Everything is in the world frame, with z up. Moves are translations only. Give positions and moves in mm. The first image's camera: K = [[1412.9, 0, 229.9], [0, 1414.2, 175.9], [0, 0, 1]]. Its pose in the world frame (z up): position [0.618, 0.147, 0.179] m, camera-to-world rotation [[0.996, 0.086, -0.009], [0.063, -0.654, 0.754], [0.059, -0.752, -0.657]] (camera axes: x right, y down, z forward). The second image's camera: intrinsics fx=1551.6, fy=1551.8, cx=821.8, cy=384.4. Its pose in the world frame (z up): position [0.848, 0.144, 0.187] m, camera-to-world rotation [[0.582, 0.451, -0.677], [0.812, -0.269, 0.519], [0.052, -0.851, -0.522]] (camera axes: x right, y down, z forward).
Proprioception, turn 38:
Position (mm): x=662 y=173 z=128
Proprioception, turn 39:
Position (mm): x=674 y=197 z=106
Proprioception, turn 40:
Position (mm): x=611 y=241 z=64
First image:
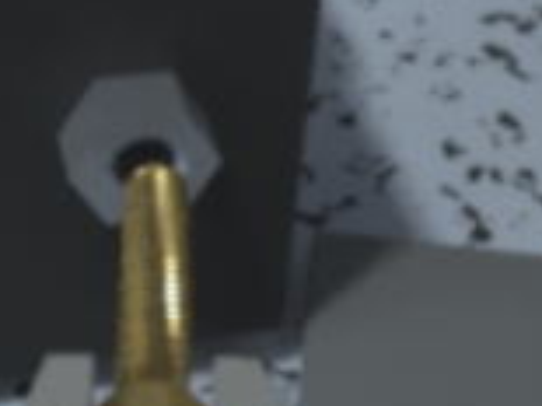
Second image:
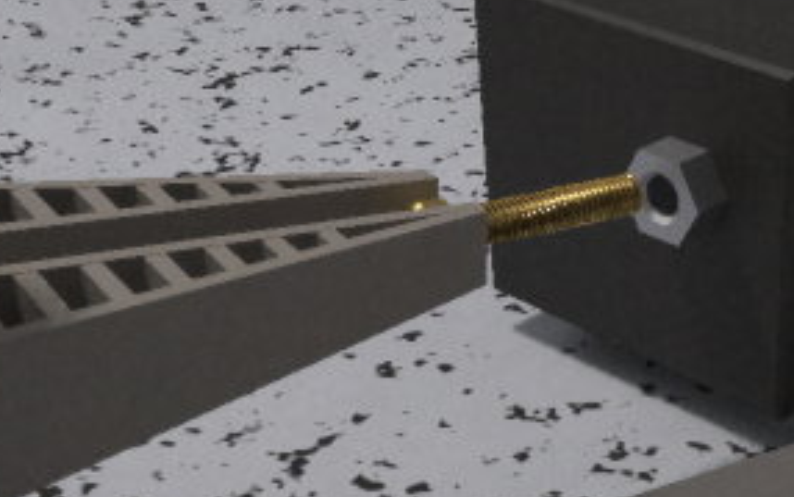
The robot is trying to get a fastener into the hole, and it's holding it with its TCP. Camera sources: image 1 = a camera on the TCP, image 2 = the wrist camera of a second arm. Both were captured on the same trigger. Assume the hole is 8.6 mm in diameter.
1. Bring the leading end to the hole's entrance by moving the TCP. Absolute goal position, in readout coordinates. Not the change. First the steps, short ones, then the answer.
Now at x=611 y=241 z=64
Move by x=-2 y=7 z=-4
x: 611 - 2 = 609
y: 241 + 7 = 248
z: 64 - 4 = 60
Answer: x=609 y=248 z=60
